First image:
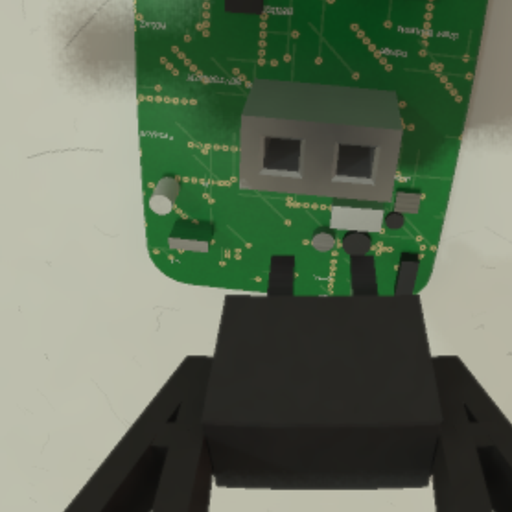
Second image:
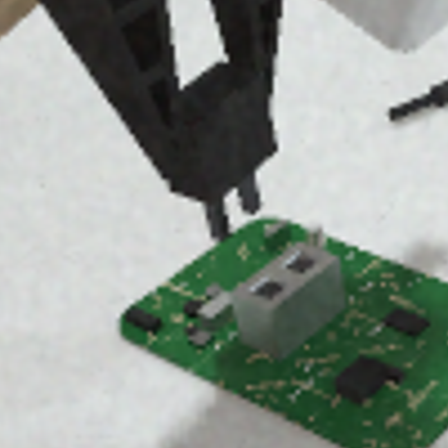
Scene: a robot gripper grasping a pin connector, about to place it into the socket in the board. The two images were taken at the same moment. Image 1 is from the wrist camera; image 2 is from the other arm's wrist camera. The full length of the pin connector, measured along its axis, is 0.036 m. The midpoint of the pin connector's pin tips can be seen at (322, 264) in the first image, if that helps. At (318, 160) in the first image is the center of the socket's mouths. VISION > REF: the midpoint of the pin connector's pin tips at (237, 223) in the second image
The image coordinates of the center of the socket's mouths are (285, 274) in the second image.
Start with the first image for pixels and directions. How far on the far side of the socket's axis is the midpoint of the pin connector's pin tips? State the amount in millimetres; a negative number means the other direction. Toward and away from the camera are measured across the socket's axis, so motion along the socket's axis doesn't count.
11
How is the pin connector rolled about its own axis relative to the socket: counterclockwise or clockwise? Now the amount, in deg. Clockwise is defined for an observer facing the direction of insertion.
Counterclockwise, 5°
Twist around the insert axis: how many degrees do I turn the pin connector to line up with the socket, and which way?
5°, clockwise
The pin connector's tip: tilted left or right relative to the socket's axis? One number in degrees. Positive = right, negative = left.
-2
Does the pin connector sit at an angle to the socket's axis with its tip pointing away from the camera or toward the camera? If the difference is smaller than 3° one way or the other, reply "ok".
ok
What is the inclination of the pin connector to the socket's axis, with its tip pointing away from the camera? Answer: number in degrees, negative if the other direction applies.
1
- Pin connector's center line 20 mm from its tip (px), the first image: (322, 358)
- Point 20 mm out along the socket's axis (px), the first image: (312, 232)
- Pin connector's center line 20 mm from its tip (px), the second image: (220, 153)
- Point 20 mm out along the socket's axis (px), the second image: (271, 206)
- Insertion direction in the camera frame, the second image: [0.07, 0.74, 0.67]
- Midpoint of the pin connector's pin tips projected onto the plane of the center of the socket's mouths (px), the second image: (246, 265)
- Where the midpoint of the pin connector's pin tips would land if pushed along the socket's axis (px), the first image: (325, 218)
